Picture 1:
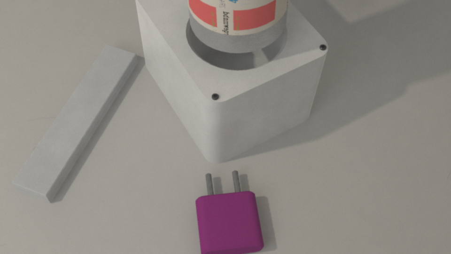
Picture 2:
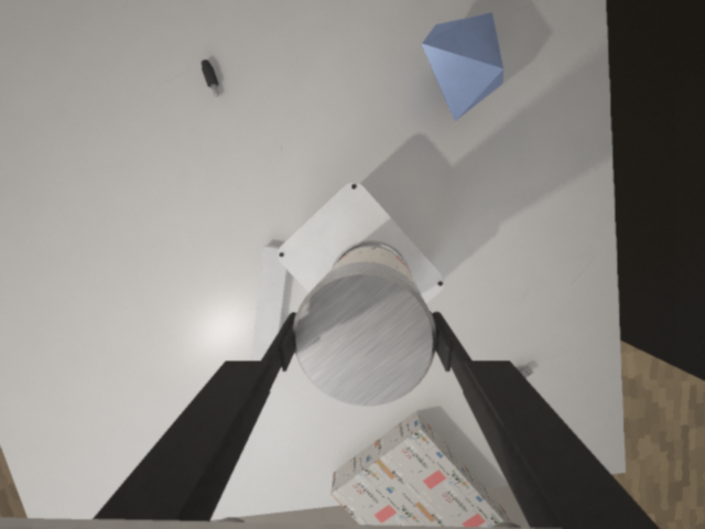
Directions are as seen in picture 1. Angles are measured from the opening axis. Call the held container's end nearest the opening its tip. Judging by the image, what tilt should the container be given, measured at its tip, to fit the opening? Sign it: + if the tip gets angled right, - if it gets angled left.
-3°
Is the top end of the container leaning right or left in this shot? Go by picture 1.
Left.
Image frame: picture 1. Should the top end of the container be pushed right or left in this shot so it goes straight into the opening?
Right.
